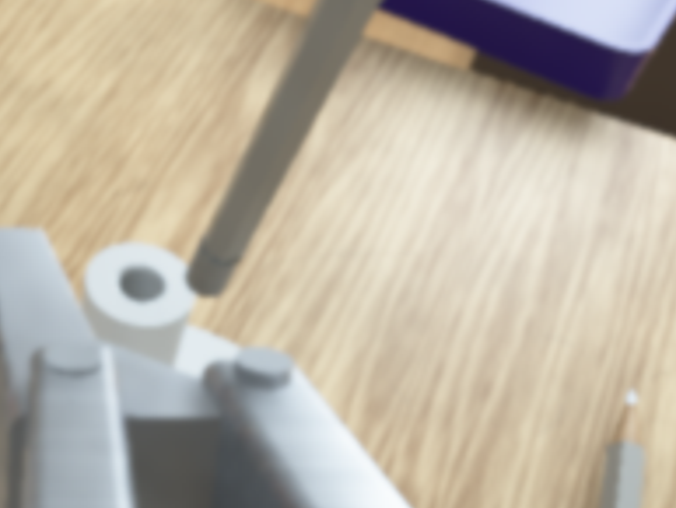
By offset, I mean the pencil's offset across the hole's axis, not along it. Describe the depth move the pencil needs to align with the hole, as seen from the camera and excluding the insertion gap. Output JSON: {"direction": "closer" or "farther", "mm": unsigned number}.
{"direction": "farther", "mm": 5.7}
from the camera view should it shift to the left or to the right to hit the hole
to the left
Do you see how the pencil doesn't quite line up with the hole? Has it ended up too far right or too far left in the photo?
It's ended up too far right.
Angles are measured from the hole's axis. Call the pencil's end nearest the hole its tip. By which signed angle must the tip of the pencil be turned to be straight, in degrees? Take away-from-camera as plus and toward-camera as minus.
-7°
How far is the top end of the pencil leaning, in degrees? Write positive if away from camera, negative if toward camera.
-7°
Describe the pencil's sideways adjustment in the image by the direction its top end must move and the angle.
Left, 6°
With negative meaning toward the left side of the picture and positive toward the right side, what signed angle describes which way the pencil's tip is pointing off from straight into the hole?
-6°
